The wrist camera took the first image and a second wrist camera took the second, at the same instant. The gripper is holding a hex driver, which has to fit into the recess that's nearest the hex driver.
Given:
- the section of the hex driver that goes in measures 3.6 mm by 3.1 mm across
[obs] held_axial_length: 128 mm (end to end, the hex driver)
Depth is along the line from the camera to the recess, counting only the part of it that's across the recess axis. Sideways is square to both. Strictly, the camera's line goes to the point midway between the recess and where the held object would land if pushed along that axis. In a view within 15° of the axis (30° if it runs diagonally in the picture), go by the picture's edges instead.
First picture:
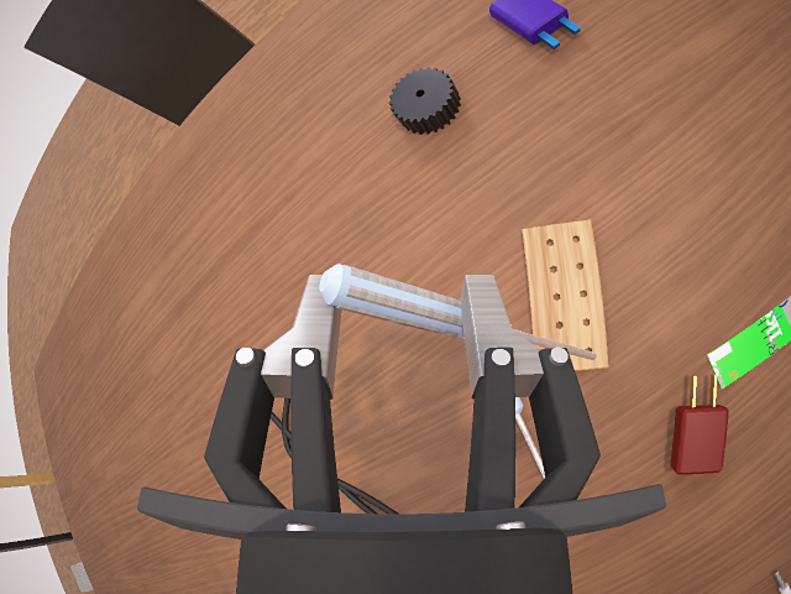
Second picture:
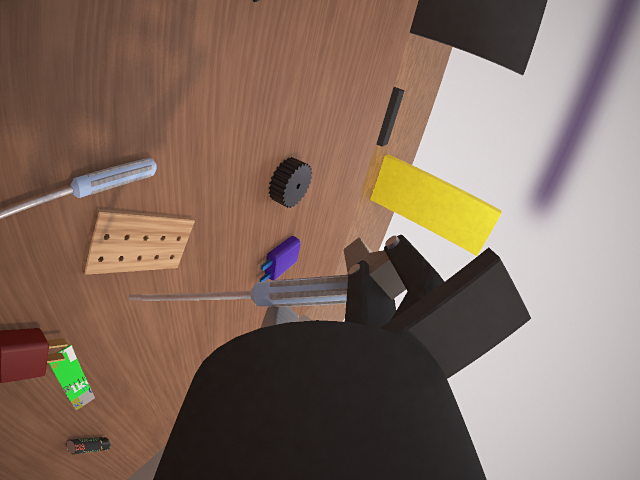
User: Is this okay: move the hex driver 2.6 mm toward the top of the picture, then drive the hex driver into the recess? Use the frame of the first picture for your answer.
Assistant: Not yet. Tilt the hex driver's back end 33 deg to the right and 10 deg toward the bottom of the picture, pivoting on its leading end. Twist it 4 deg anticlockwise, as seen from its back end. Then make that move, and slide it straight in.
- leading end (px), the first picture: [593, 356]
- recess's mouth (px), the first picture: [588, 351]
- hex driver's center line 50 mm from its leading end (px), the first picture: [525, 337]
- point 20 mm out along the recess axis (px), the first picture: [590, 351]
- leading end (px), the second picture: [130, 297]
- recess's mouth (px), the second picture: [101, 259]
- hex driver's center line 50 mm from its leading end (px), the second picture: [206, 296]
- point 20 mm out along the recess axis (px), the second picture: [115, 277]
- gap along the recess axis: 40.5 mm
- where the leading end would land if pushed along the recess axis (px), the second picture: [97, 259]
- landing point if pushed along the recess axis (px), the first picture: [589, 355]
